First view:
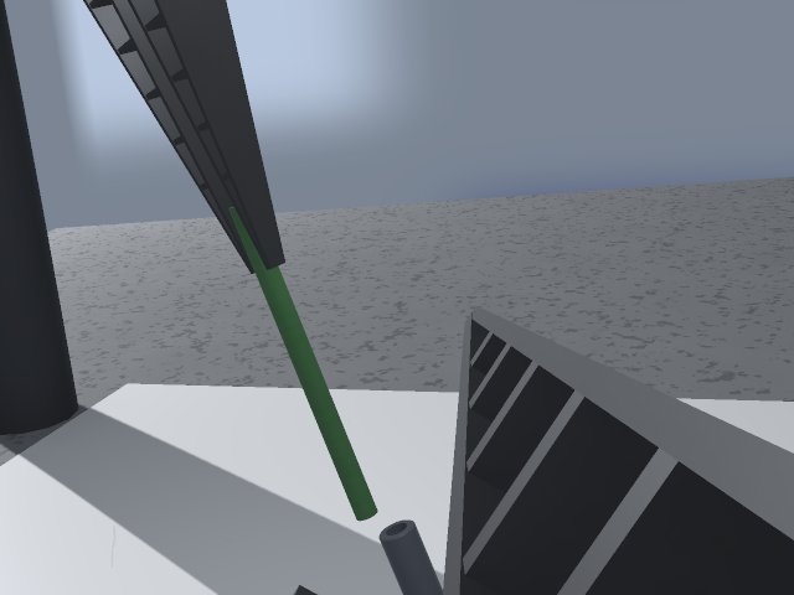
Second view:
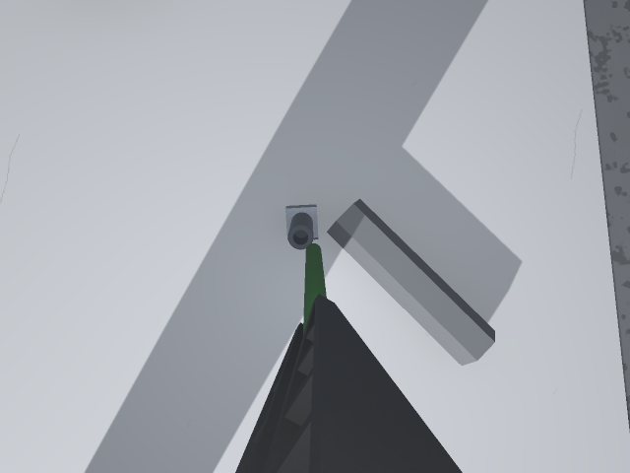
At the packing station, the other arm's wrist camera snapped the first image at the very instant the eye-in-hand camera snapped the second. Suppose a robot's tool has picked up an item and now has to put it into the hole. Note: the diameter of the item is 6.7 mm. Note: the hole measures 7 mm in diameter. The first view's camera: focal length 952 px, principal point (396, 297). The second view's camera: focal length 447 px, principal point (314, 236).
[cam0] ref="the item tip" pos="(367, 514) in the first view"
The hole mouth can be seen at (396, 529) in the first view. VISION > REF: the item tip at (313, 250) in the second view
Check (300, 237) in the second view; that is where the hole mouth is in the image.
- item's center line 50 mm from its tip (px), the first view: (303, 359)
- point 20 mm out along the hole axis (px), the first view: (371, 469)
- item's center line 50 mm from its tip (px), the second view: (314, 285)
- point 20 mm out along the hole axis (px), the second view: (299, 247)
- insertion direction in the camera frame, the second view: [-0.01, -0.21, 0.98]
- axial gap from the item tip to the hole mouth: 8.9 mm
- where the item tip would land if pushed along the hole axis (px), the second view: (313, 246)
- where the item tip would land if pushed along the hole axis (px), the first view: (378, 541)
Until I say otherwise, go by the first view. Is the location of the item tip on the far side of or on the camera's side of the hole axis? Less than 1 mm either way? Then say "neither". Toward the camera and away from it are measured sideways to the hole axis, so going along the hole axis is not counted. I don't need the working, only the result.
camera's side
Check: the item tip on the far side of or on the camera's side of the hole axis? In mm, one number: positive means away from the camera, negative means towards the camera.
-3.0
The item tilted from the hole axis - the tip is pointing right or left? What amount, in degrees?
left, 1°
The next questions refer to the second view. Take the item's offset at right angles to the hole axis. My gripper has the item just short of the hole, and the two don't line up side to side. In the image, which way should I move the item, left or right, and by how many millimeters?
Left, 5.7 mm
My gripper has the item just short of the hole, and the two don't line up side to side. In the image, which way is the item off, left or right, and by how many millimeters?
Right, 5.7 mm
